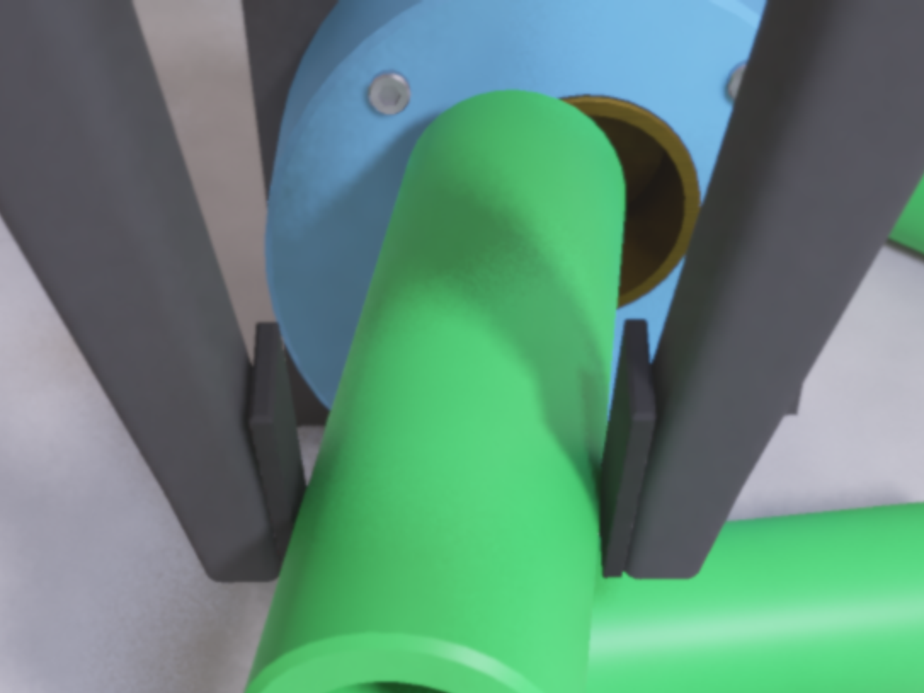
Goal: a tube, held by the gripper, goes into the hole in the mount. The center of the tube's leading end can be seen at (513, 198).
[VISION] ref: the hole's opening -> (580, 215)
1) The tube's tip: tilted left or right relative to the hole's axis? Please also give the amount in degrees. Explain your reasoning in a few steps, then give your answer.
Tip at (513, 198)
50 mm back along its center line: (476, 388)
If it were straight, that would be at (527, 392)
The difference has a component of 49.1 px left
At about 7.87 px/mm, that's 49.1 / 7.87 = 6.2 mm
Its tail end leans asin(6.2 / 50) = 7° that way, so its tip points right
Final answer: 7° right

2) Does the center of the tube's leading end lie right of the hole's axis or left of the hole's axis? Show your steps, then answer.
Tip at (513, 198), hole at (580, 215)
Gap along the axis ≈ 12.2 mm
Pushed straight in, it lands at (510, 160)
Its miss has a component of 63.9 px left
Scale that way ≈ 6.29 px/mm
Offset = 63.9 / 6.29 = 10.2 mm
Final answer: Left

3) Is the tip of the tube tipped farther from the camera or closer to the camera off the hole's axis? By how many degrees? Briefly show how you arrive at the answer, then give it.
Tip at (513, 198)
50 mm back along its center line: (476, 388)
If it were straight, that would be at (527, 392)
The difference has a component of 8.8 px closer to the camera
At about 6.52 px/mm, that's 8.8 / 6.52 = 1.3 mm
Its tail end leans asin(1.3 / 50) = 1° that way, so its tip points farther from the camera
Final answer: 1° farther

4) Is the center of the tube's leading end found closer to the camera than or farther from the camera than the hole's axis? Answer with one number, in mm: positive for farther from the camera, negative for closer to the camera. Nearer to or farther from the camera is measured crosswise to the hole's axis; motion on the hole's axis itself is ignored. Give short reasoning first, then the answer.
Tip at (513, 198), hole at (580, 215)
Gap along the axis ≈ 12.2 mm
Pushed straight in, it lands at (510, 160)
Its miss has a component of 64.3 px closer to the camera
Scale that way ≈ 5.79 px/mm
Offset = 64.3 / 5.79 = 11.1 mm
Final answer: -11.1
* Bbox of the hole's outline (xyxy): [477, 115, 685, 305]
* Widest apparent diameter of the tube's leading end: 221 px
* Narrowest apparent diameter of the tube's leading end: 204 px
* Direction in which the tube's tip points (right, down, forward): [0.13, -0.70, 0.70]
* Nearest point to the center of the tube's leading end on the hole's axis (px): (585, 254)
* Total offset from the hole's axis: 15.1 mm
